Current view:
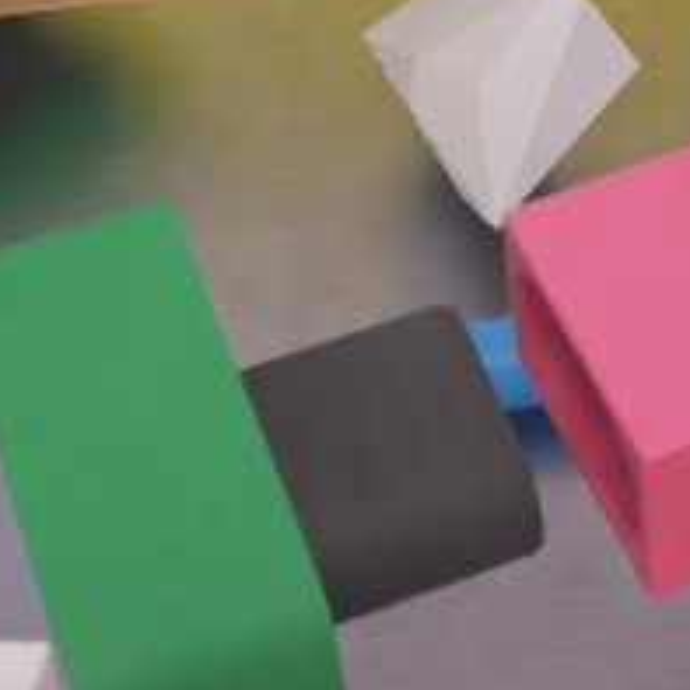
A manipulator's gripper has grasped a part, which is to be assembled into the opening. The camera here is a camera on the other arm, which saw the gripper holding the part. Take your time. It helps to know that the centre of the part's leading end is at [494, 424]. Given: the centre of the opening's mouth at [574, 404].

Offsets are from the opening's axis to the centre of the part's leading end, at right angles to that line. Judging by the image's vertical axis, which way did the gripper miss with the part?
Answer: Up

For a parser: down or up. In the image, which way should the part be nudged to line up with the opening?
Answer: down

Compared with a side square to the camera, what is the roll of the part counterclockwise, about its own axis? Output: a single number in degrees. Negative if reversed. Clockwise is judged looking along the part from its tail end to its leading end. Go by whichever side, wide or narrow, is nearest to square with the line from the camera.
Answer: 31

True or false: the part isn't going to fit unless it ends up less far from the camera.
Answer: True

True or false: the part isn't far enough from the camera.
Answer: False

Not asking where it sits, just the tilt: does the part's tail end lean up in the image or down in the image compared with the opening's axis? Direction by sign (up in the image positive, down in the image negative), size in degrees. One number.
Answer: 1

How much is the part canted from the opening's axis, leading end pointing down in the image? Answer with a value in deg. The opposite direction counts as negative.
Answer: 1

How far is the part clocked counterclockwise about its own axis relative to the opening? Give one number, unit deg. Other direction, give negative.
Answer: -6

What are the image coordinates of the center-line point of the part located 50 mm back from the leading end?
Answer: [48, 579]

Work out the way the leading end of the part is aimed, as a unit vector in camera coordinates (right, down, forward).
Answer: [0.93, -0.31, 0.21]

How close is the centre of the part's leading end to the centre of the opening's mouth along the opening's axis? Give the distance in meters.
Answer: 0.008 m

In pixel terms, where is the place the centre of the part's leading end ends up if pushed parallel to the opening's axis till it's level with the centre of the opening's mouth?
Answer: [562, 399]

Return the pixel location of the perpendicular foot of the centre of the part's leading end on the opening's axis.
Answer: [505, 430]

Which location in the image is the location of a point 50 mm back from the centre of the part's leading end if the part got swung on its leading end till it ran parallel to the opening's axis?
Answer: [51, 589]

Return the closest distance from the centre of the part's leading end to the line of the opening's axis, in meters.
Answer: 0.005 m
